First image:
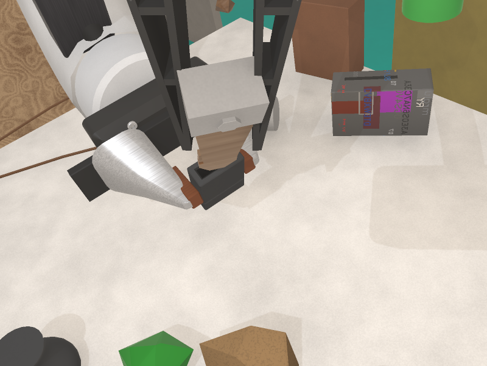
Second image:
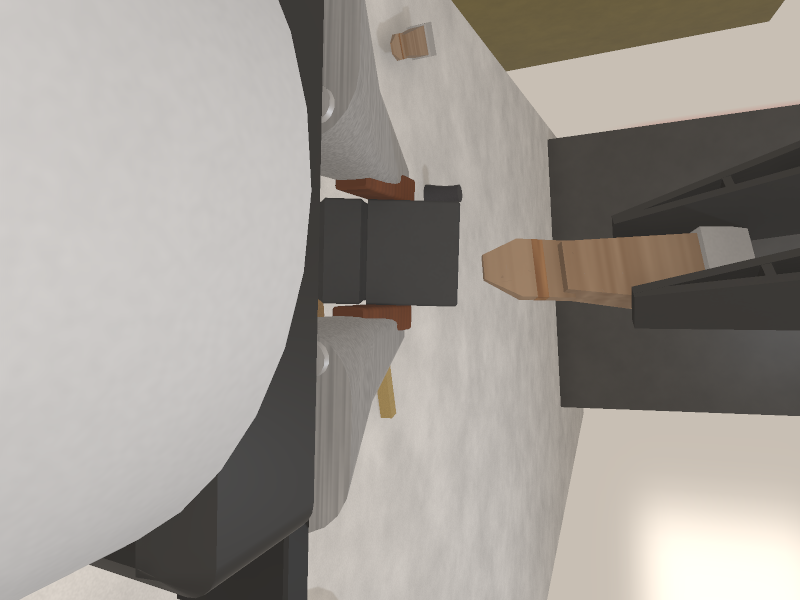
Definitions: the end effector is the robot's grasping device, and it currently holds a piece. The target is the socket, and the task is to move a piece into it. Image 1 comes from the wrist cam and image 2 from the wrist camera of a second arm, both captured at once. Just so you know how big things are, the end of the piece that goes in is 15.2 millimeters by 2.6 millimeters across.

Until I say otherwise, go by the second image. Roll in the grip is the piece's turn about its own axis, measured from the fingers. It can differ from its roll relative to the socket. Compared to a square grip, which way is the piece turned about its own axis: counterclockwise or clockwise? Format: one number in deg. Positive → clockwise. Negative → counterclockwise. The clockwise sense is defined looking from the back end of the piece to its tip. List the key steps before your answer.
Across its tip, its midline runs from [482, 255] to [484, 279]
Square in the fingers, that would run from [481, 257] to [485, 278]
So it's rolled about 14° counterclockwise
Answer: -14

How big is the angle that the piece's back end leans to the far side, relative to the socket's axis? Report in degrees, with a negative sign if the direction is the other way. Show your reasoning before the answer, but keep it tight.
Tip at [483, 267]
50 mm back along its center line: [669, 274]
If it were straight, that would be at [686, 273]
The difference has a component of 14.9 px to the far side
At about 2.1 px/mm, that's 14.9 / 2.1 = 7.1 mm
Its back end leans asin(7.1 / 50) = 8° that way, so its tip points to the near side
Answer: 8

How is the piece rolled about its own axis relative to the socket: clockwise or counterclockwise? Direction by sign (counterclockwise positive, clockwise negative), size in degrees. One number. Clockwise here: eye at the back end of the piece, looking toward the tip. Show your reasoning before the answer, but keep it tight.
Across its tip, its midline runs from [482, 255] to [484, 279]
Matched to the socket, that would run from [483, 254] to [482, 280]
So it's rolled about 21° clockwise
Answer: -21

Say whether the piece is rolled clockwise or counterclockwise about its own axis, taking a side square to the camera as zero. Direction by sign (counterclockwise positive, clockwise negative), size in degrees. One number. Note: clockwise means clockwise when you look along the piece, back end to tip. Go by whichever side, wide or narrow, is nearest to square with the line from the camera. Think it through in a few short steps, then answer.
Across its tip, its midline runs from [482, 255] to [484, 279]
Square to the camera, that would run from [483, 254] to [482, 280]
So it's rolled about 23° clockwise
Answer: -23

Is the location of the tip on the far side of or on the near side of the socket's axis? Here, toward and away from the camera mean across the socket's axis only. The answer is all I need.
far side

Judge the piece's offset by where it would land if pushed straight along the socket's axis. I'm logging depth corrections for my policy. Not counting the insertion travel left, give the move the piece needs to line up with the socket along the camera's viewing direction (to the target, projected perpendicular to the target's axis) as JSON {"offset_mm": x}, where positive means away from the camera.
{"offset_mm": -5.0}
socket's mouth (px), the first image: [215, 163]
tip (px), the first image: [216, 167]
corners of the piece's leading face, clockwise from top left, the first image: [208, 168], [223, 164], [224, 167], [209, 170]
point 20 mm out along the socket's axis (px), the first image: [212, 141]
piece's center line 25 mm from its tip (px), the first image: [218, 146]
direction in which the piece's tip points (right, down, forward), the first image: [-0.08, 0.28, 0.96]
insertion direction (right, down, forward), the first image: [0.00, 0.39, 0.92]
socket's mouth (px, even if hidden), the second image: [455, 255]
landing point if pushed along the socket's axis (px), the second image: [452, 266]
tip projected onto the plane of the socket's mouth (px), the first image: [217, 174]

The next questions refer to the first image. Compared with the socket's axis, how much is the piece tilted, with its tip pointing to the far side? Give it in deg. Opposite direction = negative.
7

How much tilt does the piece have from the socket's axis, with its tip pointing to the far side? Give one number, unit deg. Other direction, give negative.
7
